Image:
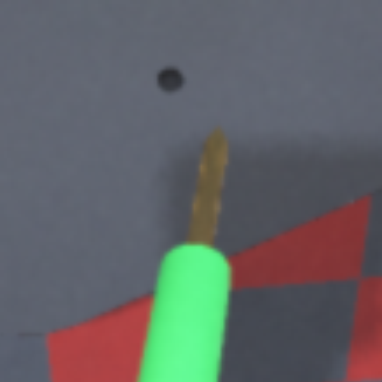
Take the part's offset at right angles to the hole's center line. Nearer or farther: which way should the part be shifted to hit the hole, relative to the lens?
Nearer
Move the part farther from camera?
No
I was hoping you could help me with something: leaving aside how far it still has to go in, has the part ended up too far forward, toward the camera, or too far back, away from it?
back
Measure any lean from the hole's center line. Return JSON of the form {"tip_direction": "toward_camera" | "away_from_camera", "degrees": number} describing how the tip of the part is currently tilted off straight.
{"tip_direction": "toward_camera", "degrees": 3}
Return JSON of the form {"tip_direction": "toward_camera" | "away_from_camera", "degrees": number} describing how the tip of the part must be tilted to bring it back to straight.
{"tip_direction": "away_from_camera", "degrees": 3}
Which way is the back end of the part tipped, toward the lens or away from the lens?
Away from the lens
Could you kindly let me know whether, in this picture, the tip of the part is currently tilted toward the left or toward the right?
The tip is tilted toward the right.
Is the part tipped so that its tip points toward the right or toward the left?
Its tip points toward the right.
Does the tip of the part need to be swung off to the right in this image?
No.
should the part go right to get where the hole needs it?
no
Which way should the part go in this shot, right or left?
It should go left.
